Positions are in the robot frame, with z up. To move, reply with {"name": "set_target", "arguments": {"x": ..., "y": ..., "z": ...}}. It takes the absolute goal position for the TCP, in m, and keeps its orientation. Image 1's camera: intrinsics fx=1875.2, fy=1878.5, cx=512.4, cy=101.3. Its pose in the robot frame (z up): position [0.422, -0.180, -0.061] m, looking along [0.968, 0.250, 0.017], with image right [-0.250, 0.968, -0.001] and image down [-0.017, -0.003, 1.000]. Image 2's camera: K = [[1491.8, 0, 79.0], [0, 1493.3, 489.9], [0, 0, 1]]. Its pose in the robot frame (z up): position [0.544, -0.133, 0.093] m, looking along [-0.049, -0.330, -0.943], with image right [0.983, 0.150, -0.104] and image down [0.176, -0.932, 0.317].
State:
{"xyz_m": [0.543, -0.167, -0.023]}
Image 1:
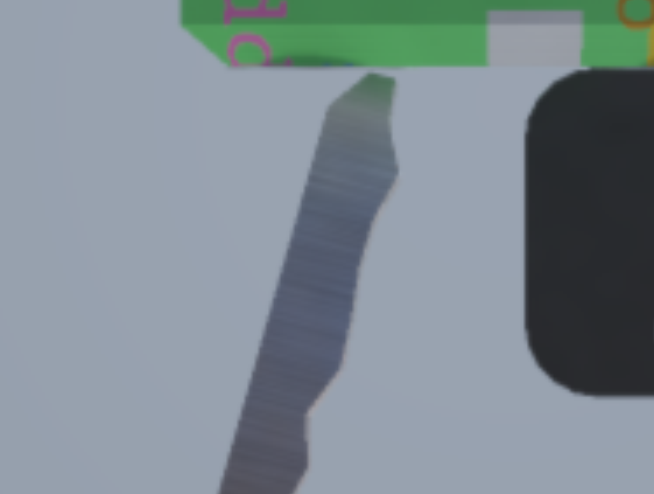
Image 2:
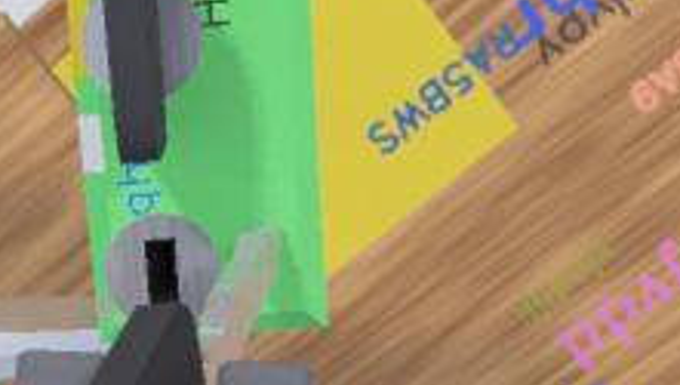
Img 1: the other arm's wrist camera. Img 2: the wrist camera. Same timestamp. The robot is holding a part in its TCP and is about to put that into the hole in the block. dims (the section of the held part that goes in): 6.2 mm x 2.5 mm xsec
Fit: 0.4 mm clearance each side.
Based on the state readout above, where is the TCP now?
[0.543, -0.167, -0.023]
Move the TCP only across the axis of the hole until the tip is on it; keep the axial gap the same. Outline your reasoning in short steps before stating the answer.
Now at [0.543, -0.167, -0.023]
Move by [-0.010, -0.006, 0.000]
x: 0.543 - 0.010 = 0.533
y: -0.167 - 0.006 = -0.173
z: -0.023 + 0.000 = -0.023
So: {"name": "set_target", "arguments": {"x": 0.533, "y": -0.173, "z": -0.023}}
